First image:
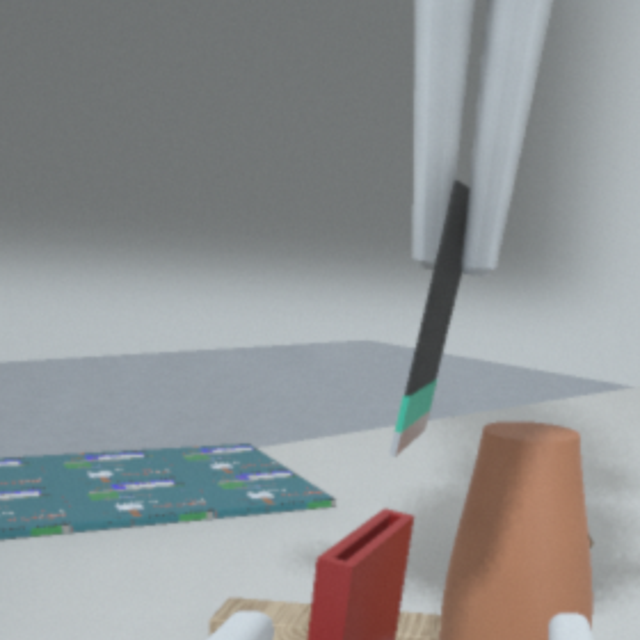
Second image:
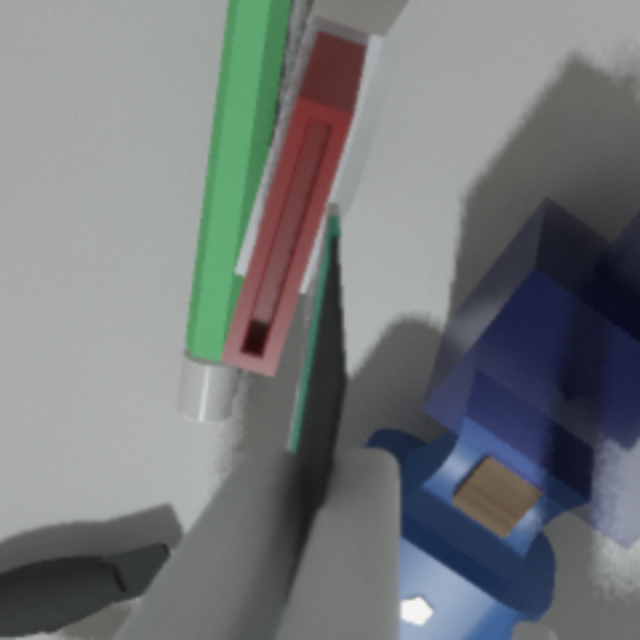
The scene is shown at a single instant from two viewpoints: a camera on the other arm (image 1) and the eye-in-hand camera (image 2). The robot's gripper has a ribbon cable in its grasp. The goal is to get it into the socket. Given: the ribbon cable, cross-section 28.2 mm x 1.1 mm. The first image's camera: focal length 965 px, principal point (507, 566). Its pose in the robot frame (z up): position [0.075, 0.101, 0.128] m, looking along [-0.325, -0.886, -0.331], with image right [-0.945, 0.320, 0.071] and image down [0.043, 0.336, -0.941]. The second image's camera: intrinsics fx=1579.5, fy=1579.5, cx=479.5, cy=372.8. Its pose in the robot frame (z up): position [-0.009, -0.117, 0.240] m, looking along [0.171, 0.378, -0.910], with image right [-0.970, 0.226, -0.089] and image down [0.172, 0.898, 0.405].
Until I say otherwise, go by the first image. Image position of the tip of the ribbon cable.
(408, 441)

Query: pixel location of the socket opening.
(369, 534)

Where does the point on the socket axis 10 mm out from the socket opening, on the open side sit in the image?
(376, 483)

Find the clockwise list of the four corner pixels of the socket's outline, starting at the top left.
(333, 557), (390, 513), (401, 515), (345, 560)

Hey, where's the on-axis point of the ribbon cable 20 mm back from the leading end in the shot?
(435, 329)

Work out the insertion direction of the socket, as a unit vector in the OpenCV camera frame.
[-0.18, 0.92, 0.35]

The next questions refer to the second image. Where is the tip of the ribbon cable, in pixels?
(311, 331)

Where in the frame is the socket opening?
(284, 242)

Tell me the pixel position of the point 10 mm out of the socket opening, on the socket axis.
(275, 276)

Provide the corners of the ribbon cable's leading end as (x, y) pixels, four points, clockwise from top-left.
(328, 203), (338, 204), (296, 452), (286, 451)

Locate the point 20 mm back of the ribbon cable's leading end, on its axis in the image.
(312, 414)

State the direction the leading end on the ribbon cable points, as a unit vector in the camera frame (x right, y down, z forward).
[-0.10, -0.40, 0.91]

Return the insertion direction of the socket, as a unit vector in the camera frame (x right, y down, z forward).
[-0.01, -0.44, 0.90]

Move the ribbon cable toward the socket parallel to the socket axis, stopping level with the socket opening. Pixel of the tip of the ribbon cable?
(325, 262)

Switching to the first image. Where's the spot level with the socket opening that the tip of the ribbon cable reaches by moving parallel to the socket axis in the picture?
(393, 542)

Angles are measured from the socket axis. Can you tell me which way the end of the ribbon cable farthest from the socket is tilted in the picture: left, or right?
Right

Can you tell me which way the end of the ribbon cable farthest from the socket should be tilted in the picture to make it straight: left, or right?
Left

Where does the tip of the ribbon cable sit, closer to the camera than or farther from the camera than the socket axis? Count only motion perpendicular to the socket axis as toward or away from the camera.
Closer

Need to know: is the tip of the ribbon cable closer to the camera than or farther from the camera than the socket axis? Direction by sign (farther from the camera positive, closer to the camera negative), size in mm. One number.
-2.3

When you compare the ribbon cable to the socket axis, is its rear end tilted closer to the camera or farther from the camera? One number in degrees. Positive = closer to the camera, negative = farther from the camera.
-2

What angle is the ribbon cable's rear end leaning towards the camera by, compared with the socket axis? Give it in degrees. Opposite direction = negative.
-2

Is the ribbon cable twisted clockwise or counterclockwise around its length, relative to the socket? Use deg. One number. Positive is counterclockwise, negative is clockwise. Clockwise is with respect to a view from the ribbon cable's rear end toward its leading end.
+7

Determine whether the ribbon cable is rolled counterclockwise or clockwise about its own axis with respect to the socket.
Counterclockwise

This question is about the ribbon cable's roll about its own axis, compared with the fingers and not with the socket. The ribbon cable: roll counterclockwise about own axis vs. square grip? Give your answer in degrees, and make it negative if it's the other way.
-12

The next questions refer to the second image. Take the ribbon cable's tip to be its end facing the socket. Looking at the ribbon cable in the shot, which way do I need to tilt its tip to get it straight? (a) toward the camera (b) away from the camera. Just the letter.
a

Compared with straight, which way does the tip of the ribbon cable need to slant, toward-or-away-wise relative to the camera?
Toward the camera

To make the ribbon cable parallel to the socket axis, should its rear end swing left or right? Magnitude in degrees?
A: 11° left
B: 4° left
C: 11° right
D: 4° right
B

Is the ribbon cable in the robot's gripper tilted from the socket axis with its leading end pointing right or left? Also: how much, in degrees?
4° left

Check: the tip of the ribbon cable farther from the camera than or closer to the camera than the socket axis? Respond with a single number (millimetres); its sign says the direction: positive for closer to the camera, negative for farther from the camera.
-1.2

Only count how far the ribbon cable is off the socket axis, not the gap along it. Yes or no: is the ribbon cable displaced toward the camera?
No
